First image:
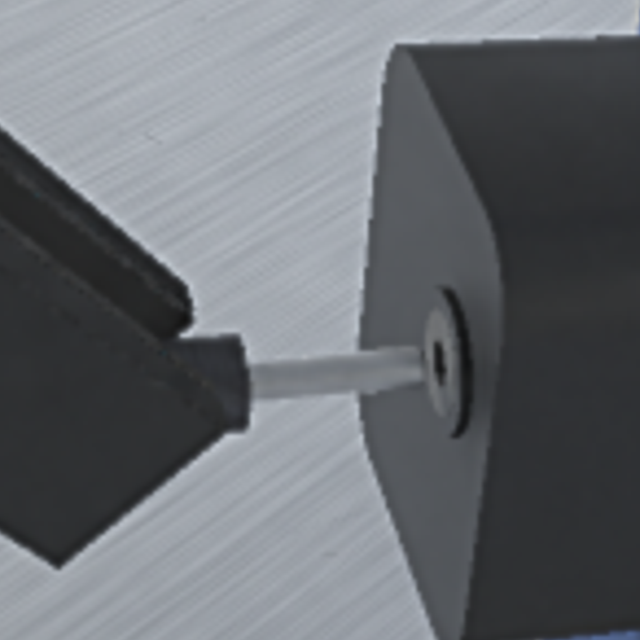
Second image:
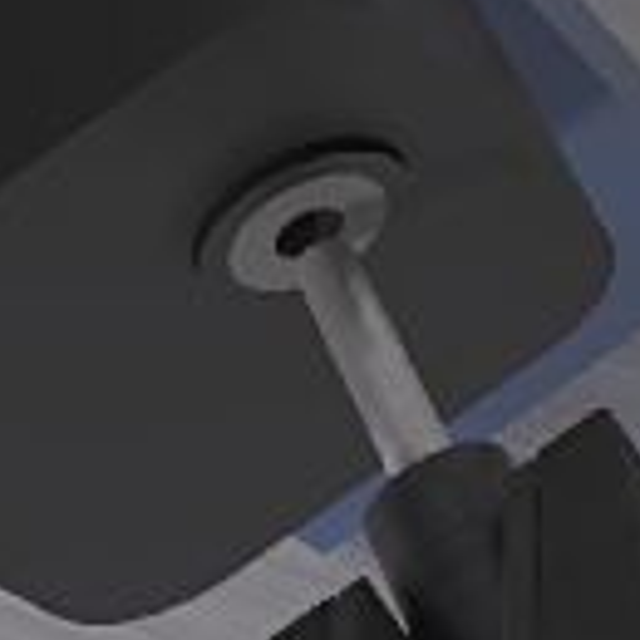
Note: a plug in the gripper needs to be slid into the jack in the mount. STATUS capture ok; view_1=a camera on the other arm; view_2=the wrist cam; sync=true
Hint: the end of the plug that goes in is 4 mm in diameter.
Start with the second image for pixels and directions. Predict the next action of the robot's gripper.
It's lined up and straight, so guide it straight in.
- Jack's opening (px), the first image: (440, 363)
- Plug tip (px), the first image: (423, 366)
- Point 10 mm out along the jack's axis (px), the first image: (339, 371)
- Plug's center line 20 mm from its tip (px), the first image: (219, 384)
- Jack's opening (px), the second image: (308, 232)
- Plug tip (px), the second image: (320, 253)
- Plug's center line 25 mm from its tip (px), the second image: (487, 599)
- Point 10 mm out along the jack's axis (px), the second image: (369, 361)
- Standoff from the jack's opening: 1.7 mm
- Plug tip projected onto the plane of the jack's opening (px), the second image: (310, 232)
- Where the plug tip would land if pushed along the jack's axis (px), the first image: (440, 364)
